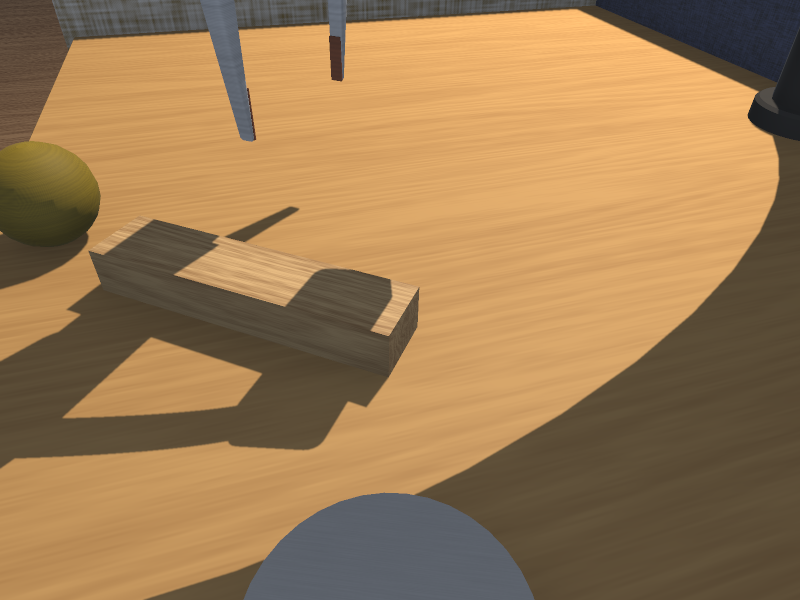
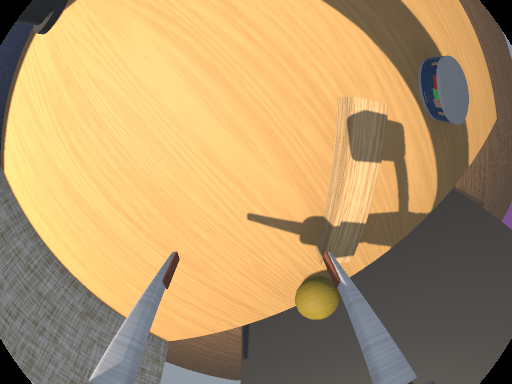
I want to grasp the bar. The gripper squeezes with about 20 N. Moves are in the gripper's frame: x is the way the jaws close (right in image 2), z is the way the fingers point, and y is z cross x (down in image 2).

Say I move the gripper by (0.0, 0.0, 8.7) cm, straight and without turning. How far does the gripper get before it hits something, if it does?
About 7.5 cm
